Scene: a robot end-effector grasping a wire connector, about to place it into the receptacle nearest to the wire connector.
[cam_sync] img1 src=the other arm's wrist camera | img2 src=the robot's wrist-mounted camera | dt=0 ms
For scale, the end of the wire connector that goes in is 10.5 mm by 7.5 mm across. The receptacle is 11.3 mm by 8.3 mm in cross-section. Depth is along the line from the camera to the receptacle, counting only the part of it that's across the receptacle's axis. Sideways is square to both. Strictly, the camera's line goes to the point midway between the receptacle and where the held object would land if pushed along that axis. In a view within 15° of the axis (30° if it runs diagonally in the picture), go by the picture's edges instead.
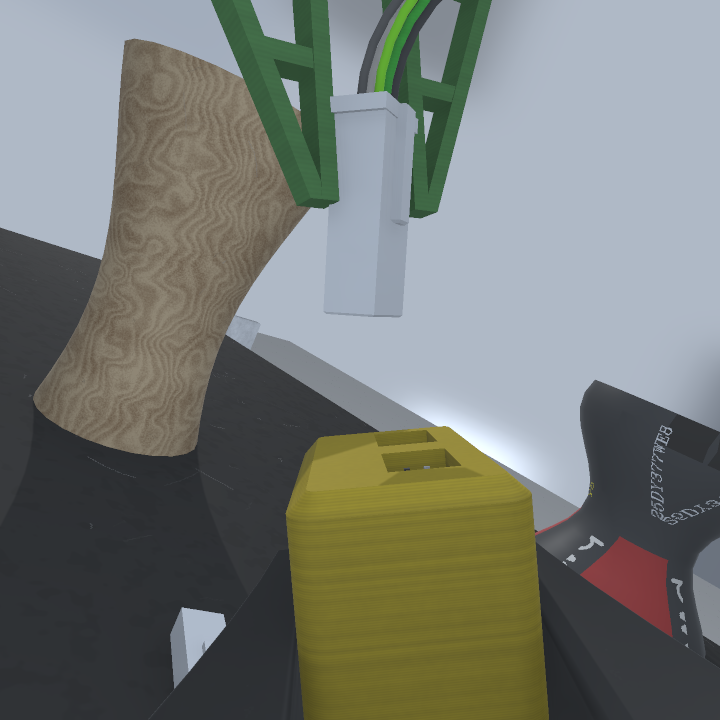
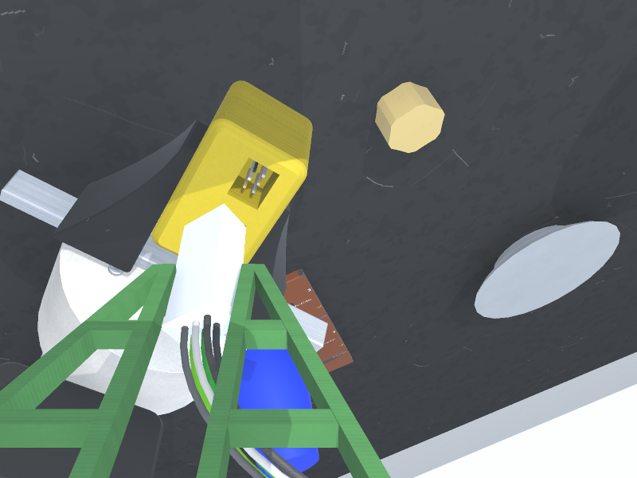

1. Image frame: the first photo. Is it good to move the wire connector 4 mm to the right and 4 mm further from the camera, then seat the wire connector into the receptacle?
No. Swing the wire connector's tail end 8° to the left and 3° further from the camera, pivoting on its tip. Turn it 26° anticlockwise, as seen from its tail end. Then make that move, and slide it straight in.
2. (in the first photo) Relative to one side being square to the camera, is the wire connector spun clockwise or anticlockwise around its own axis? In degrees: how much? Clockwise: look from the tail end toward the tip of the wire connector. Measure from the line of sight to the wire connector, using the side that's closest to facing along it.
clockwise, 24°
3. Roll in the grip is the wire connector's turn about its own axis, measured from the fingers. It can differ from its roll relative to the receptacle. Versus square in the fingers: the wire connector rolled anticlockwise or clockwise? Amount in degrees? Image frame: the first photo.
anticlockwise, 32°
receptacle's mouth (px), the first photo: (403, 437)
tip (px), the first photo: (364, 315)
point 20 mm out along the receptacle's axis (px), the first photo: (392, 302)
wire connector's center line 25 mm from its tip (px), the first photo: (374, 133)
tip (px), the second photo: (215, 225)
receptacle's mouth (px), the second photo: (253, 184)
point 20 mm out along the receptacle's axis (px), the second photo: (240, 228)
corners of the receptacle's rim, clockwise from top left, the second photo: (248, 157), (279, 174), (257, 210), (226, 193)
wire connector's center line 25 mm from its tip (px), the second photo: (202, 312)
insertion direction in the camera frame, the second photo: [0.04, -0.53, 0.84]
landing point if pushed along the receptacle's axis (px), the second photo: (229, 186)
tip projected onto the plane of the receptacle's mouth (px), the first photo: (375, 444)
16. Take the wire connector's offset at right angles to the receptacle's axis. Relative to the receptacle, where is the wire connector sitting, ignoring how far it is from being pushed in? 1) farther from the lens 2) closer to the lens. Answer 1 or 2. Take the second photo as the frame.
1
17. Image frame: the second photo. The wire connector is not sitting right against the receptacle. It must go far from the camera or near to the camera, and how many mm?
Near to the camera, by 2 mm.
